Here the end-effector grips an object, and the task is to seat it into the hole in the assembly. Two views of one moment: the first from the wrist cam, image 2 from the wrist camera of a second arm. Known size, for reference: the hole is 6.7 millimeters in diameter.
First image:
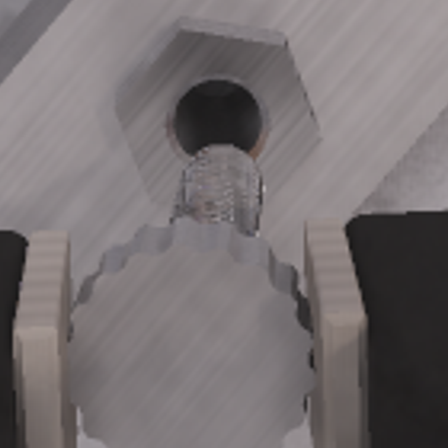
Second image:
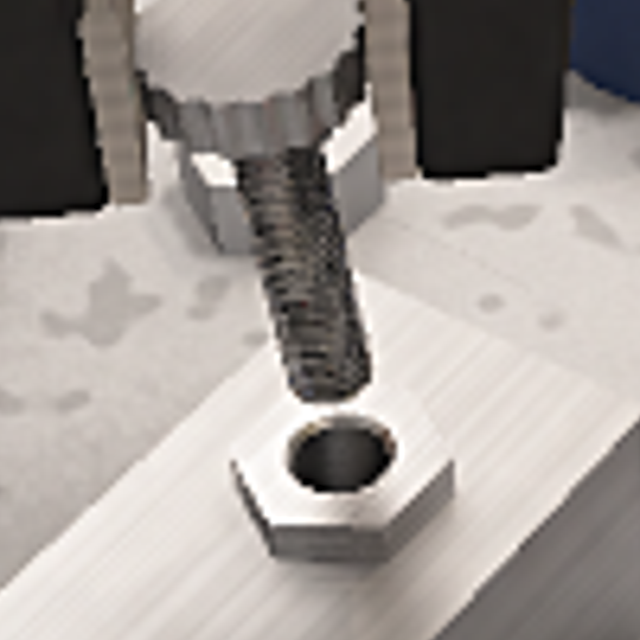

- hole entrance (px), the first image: [217, 124]
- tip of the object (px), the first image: [221, 183]
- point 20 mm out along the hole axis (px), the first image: [221, 220]
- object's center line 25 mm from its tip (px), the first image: [195, 330]
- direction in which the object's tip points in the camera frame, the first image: [0.05, -0.14, 0.99]
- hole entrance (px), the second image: [340, 453]
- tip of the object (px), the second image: [331, 377]
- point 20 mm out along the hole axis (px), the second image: [311, 239]
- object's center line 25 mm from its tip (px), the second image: [261, 91]
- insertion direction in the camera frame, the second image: [0.02, 0.68, 0.73]
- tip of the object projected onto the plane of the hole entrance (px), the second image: [343, 467]
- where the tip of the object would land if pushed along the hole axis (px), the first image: [220, 143]

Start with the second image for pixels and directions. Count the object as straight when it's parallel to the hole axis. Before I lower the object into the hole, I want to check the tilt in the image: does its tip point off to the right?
Yes

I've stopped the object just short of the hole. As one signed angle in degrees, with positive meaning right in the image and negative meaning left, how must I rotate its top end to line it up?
4°

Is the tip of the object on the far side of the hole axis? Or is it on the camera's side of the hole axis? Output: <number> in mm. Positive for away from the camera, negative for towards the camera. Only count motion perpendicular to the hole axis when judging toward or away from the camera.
-1.4
